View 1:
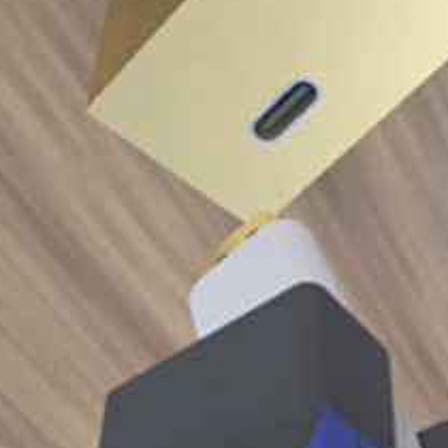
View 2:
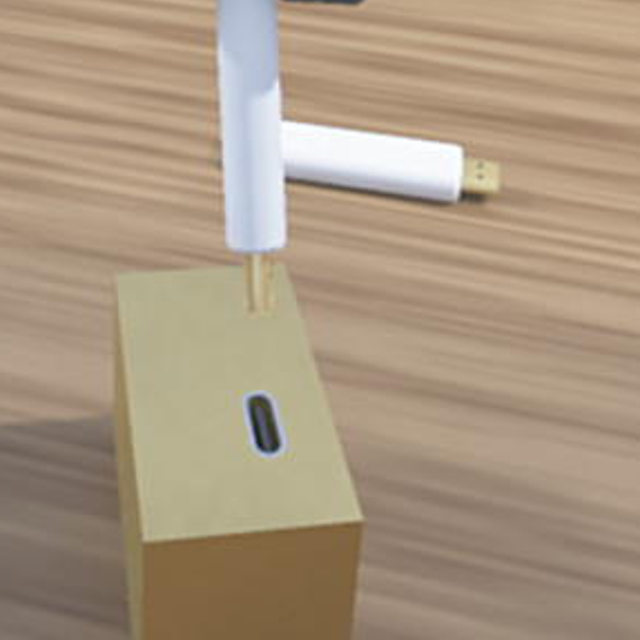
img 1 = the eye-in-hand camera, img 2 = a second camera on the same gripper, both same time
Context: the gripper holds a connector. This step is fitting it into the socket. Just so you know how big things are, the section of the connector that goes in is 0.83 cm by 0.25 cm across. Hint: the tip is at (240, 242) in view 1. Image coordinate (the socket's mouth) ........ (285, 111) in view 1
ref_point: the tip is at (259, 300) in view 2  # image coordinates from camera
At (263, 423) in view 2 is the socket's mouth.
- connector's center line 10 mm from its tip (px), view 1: (258, 288)
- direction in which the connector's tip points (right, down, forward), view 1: [-0.28, -0.53, 0.80]
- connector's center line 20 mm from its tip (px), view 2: (251, 110)
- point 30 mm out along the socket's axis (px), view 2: (278, 198)
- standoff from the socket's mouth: 20.0 mm
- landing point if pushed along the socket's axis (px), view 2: (250, 449)
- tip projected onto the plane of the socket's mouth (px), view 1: (247, 120)
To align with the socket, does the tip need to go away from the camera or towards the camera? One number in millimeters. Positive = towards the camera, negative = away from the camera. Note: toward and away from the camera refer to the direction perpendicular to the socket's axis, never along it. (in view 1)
1.5
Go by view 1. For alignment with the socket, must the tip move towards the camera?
yes
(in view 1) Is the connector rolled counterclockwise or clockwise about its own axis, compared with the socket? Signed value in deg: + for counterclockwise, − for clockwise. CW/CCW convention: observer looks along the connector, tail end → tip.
-10.8
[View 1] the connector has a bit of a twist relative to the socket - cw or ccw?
cw
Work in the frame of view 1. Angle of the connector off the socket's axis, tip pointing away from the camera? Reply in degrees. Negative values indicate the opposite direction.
16.1
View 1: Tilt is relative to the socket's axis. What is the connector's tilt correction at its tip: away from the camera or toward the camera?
The tip needs 16.1° toward the camera.
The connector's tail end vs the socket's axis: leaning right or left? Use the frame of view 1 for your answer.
right
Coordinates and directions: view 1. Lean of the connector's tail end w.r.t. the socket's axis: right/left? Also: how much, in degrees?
10.1° right
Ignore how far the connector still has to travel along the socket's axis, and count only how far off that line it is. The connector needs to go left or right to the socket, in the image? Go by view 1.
Right
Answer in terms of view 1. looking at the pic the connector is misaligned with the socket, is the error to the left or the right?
to the left
